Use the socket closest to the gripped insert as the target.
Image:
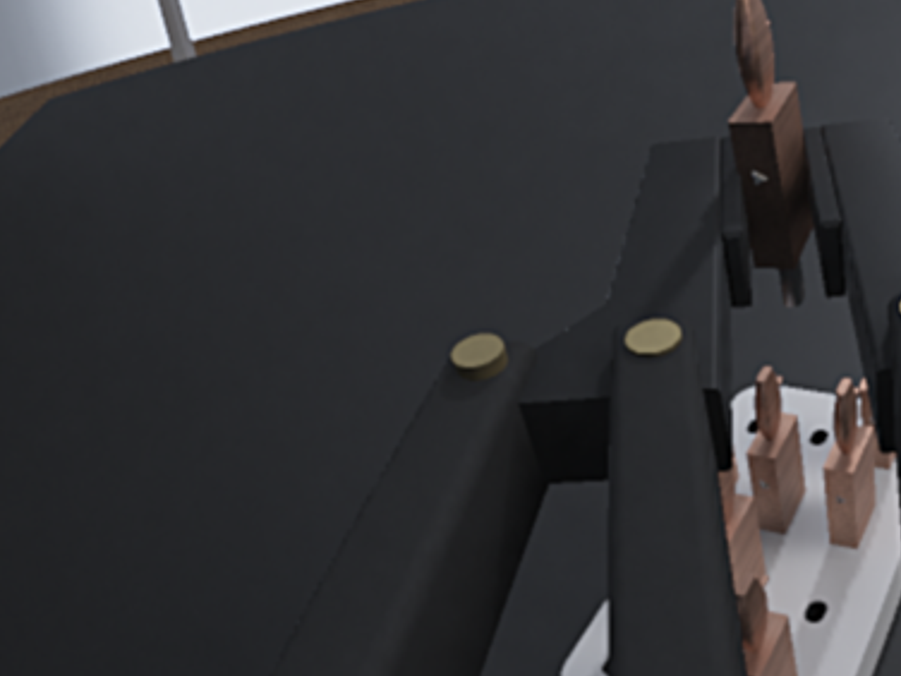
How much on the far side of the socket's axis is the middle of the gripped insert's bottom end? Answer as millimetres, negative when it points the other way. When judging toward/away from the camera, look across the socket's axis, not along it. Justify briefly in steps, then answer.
Tip at (794,299), socket at (815,611)
Gap along the axis ≈ 59.0 mm
Pushed straight in, it lands at (824,584)
Its miss has a component of 26.2 px away from the camera
Scale that way ≈ 4.64 px/mm
Offset = 26.2 / 4.64 = 5.6 mm
Answer: 5.6
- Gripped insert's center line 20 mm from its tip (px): (772,160)
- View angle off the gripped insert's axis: 56 deg
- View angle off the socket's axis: 37 deg
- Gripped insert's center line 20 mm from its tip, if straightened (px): (780,160)
